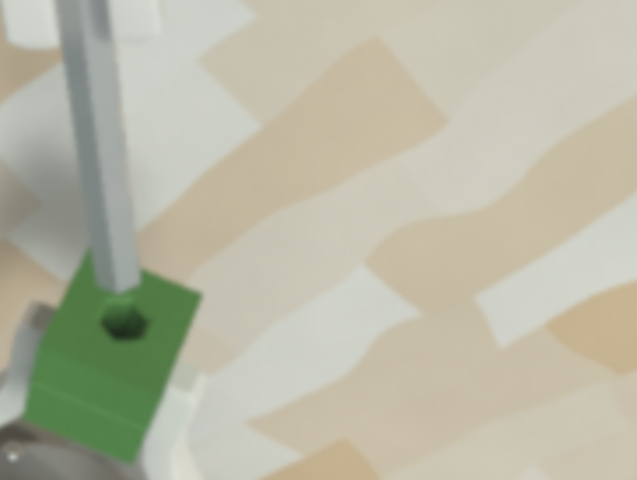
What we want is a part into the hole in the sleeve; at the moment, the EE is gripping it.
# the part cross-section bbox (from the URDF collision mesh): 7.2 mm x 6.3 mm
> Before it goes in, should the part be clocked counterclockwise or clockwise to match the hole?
clockwise

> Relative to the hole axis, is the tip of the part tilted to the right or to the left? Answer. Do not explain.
right

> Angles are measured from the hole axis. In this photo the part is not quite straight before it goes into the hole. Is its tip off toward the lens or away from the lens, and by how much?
Toward the lens, 1.9°

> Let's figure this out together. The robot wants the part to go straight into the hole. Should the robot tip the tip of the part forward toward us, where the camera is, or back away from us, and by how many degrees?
Back away from us, 1.9 degrees.
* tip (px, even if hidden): x=118, y=277
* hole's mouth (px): x=123, y=318
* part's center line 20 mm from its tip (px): x=105, y=177
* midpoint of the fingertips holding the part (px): x=86, y=33
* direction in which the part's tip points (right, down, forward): [0.01, 0.65, 0.76]
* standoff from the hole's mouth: 9.0 mm
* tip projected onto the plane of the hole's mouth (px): x=107, y=311
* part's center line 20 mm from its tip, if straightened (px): x=147, y=190
